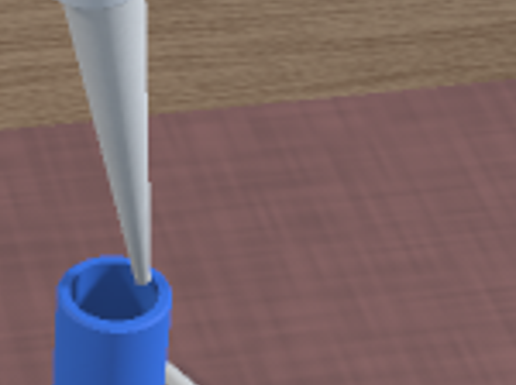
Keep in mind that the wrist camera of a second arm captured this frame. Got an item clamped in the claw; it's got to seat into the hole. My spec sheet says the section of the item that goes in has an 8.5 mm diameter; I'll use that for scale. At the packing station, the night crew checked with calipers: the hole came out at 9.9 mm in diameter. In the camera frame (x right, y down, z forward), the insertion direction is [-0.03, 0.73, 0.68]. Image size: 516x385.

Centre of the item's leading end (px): (142, 279)
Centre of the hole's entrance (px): (114, 291)
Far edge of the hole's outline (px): (117, 262)
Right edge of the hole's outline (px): (159, 294)
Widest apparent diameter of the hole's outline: 89 px
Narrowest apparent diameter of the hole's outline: 58 px
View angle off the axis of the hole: 49°
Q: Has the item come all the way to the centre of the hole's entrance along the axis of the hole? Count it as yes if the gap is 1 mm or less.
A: Yes
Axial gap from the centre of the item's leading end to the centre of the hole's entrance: 0.3 mm
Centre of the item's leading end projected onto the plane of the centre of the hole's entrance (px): (142, 281)
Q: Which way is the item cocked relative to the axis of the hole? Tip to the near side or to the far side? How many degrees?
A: Far side, 8°
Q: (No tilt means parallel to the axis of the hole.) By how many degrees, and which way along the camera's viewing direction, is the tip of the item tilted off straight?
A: 8° away from the camera
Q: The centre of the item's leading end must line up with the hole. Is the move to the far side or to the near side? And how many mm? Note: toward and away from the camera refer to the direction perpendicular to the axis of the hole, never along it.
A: Near side, 2.0 mm
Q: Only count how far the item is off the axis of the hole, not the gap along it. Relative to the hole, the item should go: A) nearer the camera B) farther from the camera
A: A
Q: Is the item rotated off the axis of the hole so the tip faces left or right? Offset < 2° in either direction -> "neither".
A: Right
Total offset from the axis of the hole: 3.6 mm
